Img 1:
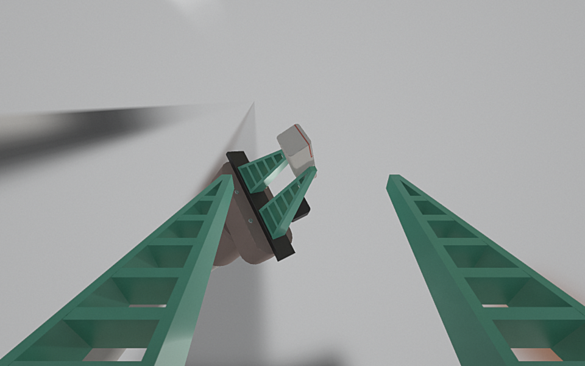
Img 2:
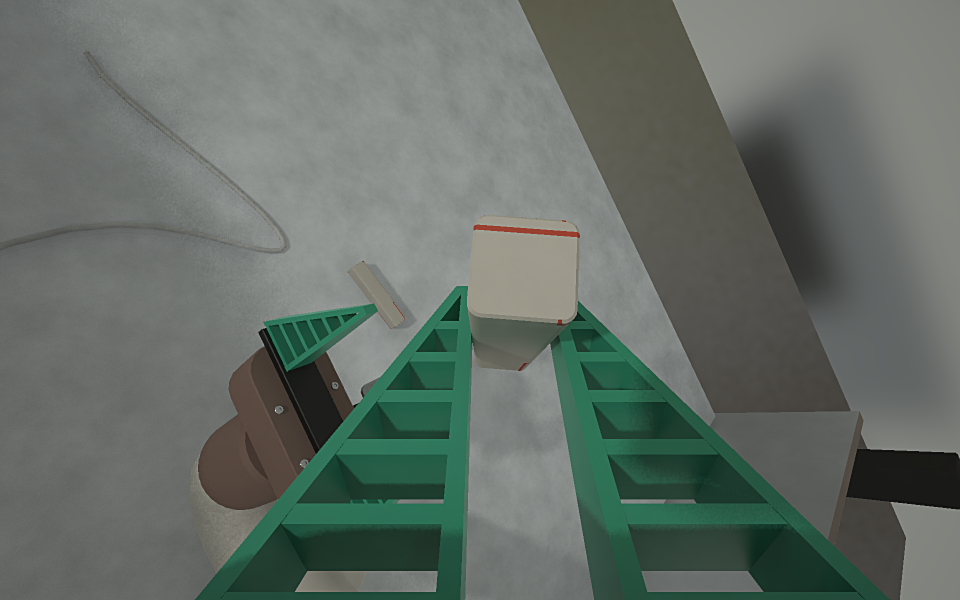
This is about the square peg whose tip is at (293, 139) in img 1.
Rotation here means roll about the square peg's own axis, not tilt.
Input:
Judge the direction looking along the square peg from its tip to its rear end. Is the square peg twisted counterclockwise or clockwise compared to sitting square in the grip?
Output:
counterclockwise
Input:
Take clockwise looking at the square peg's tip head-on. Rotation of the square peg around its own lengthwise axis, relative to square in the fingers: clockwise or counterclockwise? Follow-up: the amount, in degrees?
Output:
counterclockwise, 5 degrees
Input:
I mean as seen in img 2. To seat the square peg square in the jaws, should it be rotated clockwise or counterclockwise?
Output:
counterclockwise
